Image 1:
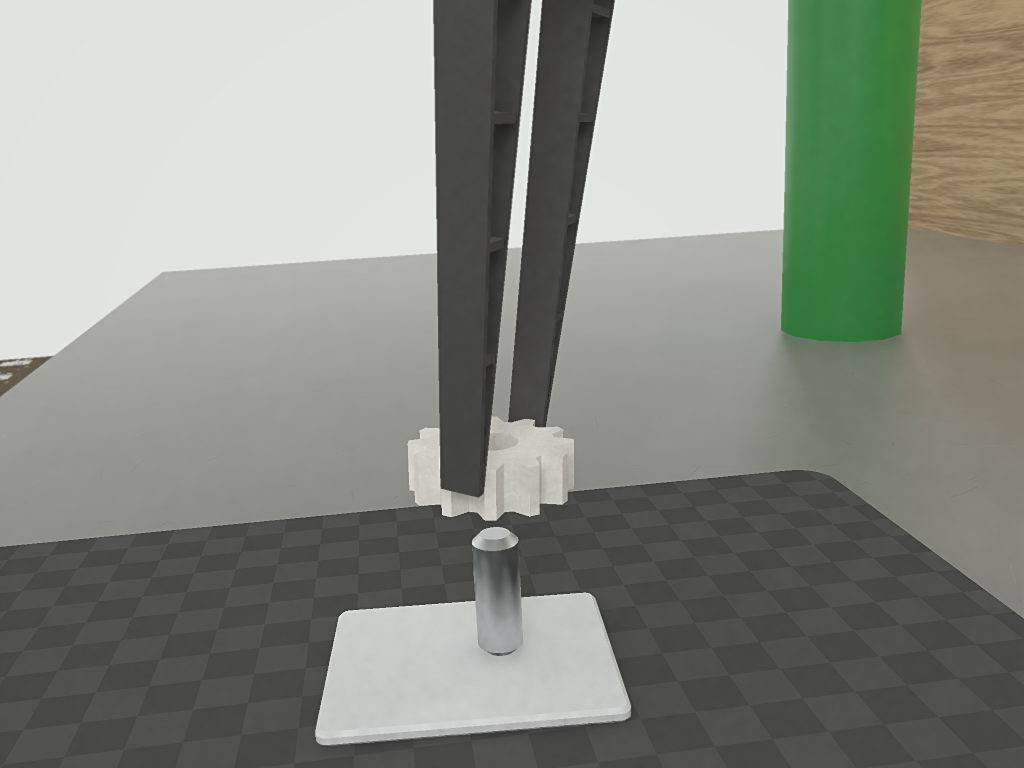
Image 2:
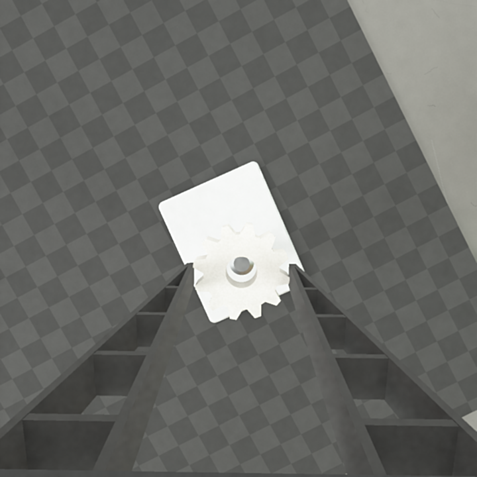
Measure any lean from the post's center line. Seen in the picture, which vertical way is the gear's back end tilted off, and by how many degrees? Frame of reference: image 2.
Down, 2.3°

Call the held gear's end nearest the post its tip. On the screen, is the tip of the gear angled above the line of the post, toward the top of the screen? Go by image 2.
Yes
